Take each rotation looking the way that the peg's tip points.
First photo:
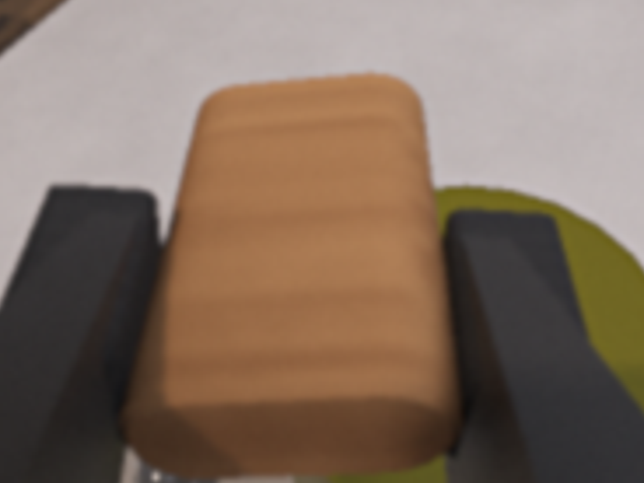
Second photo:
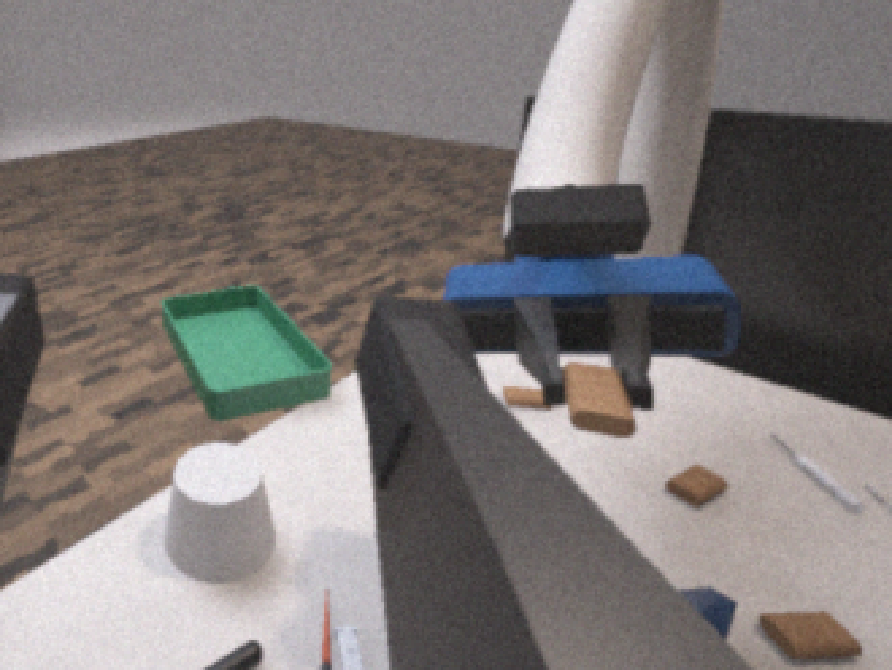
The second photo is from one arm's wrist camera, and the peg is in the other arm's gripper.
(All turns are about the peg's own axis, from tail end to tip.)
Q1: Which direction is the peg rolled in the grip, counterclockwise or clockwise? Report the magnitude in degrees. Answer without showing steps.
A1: Counterclockwise, 11 degrees
